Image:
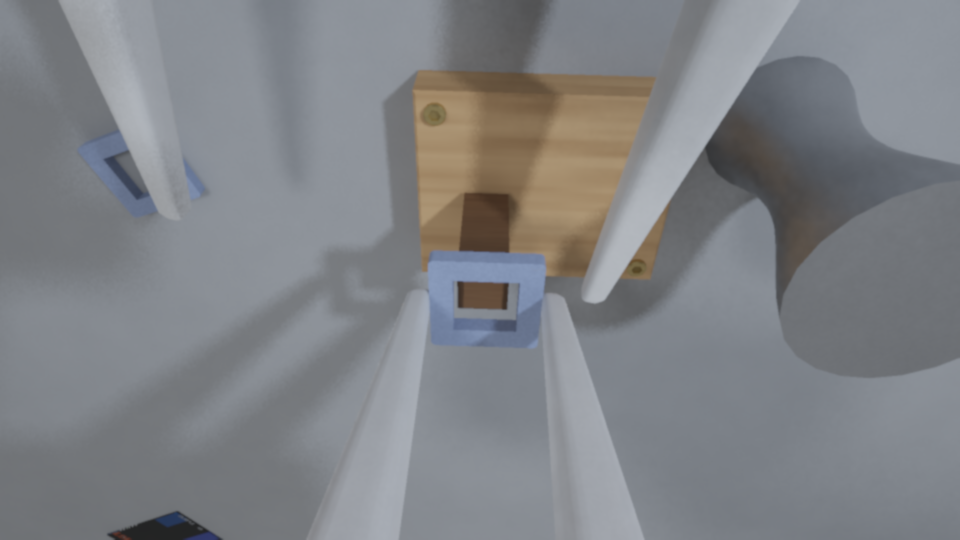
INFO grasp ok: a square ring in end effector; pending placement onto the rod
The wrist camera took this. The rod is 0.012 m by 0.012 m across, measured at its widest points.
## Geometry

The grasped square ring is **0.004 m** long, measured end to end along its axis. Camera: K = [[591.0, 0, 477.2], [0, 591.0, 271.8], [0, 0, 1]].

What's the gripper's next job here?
It's lined up and straight, so slide it straight on.
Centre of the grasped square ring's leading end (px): (485, 295)
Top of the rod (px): (482, 294)
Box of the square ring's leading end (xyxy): [429, 249, 545, 336]
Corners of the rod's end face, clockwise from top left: (463, 279), (502, 280), (500, 309), (463, 307)
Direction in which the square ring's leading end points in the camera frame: [0.03, -0.62, 0.78]
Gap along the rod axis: 0.3 mm
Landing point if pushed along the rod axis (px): (485, 294)
